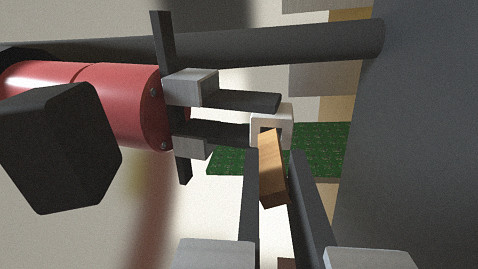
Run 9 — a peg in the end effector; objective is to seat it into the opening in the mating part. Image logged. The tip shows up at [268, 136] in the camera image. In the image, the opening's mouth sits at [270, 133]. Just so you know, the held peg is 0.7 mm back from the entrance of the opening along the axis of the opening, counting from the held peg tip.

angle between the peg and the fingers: 0 deg
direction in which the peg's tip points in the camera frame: [0.07, -0.46, 0.88]
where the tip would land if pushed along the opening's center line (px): [268, 135]
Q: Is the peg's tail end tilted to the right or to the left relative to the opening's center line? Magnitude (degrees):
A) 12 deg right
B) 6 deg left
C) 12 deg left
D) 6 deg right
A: D
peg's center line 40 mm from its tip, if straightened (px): [262, 189]
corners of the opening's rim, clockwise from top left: [260, 126], [282, 128], [281, 141], [259, 139]
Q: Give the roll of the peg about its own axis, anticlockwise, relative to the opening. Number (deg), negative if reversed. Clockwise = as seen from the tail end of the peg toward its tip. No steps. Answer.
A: 24
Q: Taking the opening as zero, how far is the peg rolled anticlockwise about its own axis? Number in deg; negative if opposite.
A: 24
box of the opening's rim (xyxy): [259, 126, 282, 141]
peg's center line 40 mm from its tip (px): [273, 189]
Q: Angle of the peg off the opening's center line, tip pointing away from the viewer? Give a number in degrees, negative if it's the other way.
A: 0
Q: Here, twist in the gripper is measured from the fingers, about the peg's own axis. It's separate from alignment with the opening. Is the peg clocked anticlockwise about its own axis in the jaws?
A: yes
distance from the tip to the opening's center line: 1 mm
